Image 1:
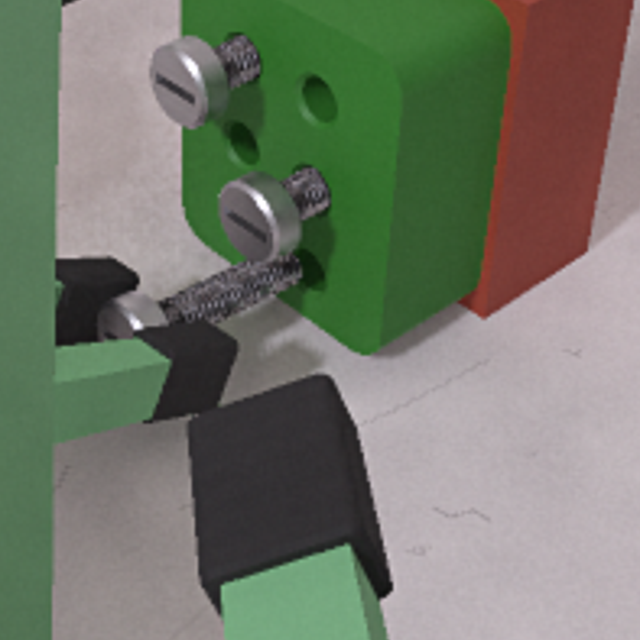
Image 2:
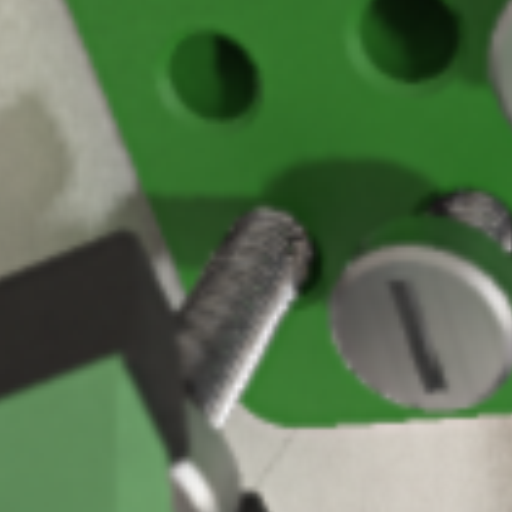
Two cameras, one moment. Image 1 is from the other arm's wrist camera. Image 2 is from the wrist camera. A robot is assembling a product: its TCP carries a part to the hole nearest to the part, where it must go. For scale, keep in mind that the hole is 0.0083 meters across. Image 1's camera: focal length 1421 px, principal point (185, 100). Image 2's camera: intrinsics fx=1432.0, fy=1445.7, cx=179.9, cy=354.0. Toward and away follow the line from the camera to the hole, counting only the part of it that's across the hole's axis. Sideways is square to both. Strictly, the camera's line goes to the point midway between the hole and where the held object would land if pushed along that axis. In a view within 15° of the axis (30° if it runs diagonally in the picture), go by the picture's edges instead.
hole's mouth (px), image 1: (306, 272)
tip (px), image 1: (287, 263)
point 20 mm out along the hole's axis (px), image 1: (223, 319)
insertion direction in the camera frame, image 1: [0.77, -0.34, 0.54]
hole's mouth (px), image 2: (276, 264)
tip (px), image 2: (270, 245)
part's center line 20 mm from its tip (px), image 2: (197, 371)
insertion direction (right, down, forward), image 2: [0.39, -0.55, 0.74]
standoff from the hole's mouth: 2 mm
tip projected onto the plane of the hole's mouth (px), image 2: (278, 234)
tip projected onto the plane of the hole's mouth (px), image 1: (295, 259)
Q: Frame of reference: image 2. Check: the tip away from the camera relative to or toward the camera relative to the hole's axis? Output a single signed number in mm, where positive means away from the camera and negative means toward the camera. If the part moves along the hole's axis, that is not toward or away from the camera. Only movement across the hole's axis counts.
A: -3
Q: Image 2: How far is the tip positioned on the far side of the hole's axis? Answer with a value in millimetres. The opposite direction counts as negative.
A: -3
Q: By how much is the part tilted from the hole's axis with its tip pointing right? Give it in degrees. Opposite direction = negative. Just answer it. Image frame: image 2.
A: -2
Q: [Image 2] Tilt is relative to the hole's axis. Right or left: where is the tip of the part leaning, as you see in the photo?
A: left
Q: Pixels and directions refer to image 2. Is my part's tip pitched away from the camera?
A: Yes.
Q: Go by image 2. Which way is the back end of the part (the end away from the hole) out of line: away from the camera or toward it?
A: Toward it
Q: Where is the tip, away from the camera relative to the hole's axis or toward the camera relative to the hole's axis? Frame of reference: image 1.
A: away
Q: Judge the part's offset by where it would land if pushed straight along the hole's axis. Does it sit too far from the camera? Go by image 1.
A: Yes.
